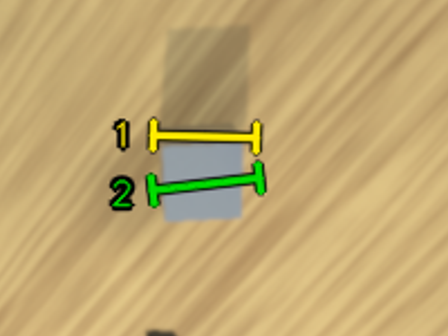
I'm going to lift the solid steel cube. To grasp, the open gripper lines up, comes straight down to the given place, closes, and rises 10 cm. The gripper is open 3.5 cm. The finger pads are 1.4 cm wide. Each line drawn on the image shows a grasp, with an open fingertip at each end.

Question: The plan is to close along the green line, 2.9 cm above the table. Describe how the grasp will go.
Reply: The fingers miss it, and close on air.
